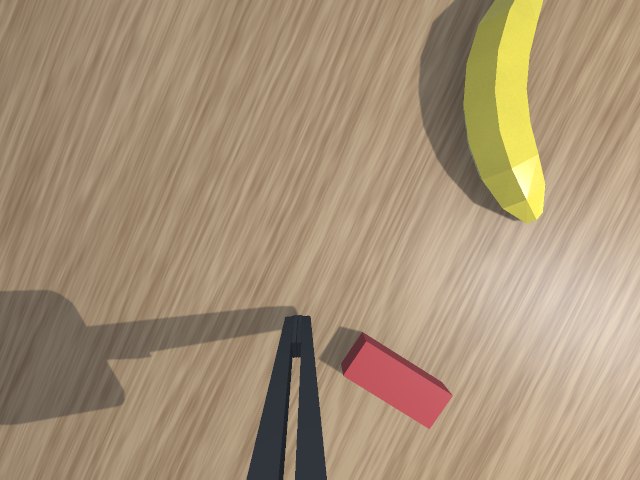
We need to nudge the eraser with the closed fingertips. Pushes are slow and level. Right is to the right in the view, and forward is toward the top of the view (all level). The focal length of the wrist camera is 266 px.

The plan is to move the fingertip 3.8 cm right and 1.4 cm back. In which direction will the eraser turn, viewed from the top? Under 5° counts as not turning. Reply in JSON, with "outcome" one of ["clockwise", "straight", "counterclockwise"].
{"outcome": "clockwise"}

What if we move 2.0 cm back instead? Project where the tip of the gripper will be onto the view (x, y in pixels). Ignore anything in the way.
(298, 359)
